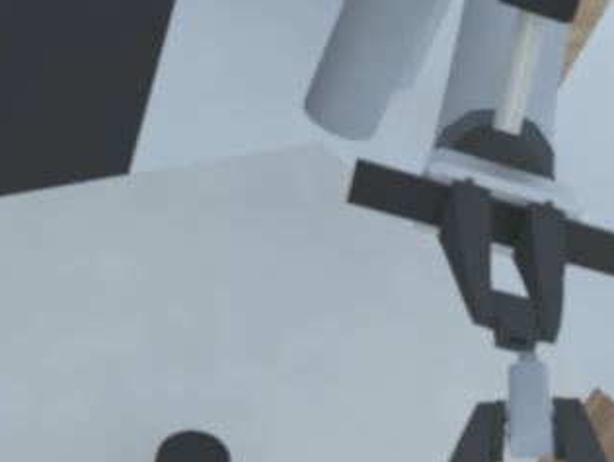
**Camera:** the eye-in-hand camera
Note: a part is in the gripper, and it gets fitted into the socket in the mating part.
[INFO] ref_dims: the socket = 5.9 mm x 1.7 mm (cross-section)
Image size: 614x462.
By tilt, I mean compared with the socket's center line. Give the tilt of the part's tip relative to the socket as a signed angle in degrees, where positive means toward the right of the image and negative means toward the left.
+3°
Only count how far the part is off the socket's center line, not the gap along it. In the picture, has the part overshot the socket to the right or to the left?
It has overshot to the right.
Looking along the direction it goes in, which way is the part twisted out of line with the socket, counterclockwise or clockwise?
It's twisted 20° counterclockwise out of line.
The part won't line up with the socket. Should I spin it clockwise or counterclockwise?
Spin it 20° clockwise.
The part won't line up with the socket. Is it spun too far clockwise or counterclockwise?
It's spun 20° too far counterclockwise.
